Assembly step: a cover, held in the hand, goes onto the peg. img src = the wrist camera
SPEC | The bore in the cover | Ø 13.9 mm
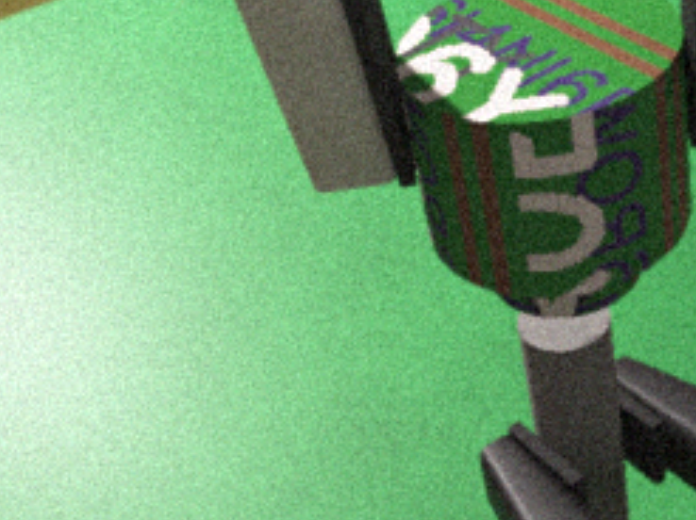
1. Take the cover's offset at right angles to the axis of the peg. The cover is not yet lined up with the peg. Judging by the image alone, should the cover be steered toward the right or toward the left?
Toward the left
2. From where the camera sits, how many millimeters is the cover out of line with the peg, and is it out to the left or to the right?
1.1 mm, to the right
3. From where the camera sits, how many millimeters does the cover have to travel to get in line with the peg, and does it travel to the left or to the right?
1.1 mm, to the left
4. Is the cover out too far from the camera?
No
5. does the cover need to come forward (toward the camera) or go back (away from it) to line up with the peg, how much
back, 3.4 mm
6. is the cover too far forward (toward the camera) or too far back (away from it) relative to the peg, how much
too far forward, 3.4 mm
